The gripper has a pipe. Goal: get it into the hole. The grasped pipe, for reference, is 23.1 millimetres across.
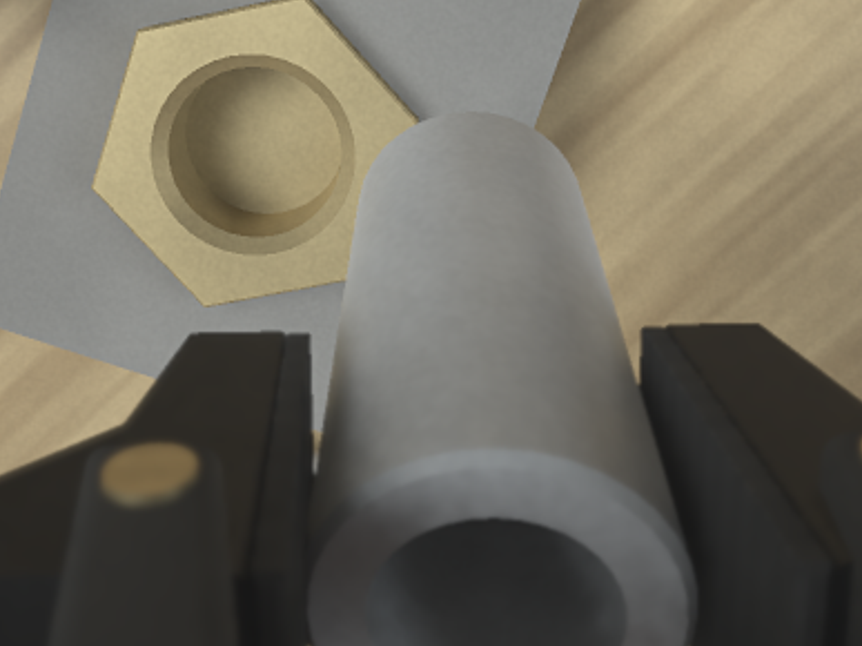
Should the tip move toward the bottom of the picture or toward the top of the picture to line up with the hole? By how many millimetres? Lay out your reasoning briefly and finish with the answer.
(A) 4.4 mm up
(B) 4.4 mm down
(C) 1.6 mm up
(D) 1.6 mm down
Tip at (469, 215), hole at (252, 156)
Gap along the axis ≈ 34.1 mm
Pushed straight in, it lands at (451, 146)
Its miss has a component of 11.2 px toward the top of the picture
Scale that way ≈ 7.14 px/mm
Offset = 11.2 / 7.14 = 1.6 mm
So: D
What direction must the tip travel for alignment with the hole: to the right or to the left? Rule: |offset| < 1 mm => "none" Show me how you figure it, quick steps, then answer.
Tip at (469, 215), hole at (252, 156)
Gap along the axis ≈ 34.1 mm
Pushed straight in, it lands at (451, 146)
Its miss has a component of 198.8 px to the right
Scale that way ≈ 7.3 px/mm
Offset = 198.8 / 7.3 = 27.2 mm
So: Left
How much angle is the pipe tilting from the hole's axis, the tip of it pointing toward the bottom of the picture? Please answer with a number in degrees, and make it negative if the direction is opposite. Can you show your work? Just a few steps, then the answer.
Tip at (469, 215)
50 mm back along its center line: (494, 613)
If it were straight, that would be at (534, 464)
The difference has a component of 161.0 px toward the bottom of the picture
At about 16.17 px/mm, that's 161.0 / 16.17 = 10.0 mm
Its rear end leans asin(10.0 / 50) = 12° that way, so its tip points toward the top of the picture
So: -12
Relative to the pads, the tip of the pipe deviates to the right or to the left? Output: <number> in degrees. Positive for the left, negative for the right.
-4
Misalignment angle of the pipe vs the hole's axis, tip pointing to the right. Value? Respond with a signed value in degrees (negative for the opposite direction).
+2
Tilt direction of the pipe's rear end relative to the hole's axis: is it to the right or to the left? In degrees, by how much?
2° left
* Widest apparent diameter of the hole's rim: 177 px
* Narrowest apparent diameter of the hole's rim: 170 px
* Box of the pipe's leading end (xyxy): [358, 111, 582, 311]
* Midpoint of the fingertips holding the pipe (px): (474, 427)
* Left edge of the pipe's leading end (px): (358, 212)
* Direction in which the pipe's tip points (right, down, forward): [0.07, -0.36, 0.93]
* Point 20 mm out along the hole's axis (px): (229, 193)
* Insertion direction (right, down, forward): [0.03, -0.17, 0.99]
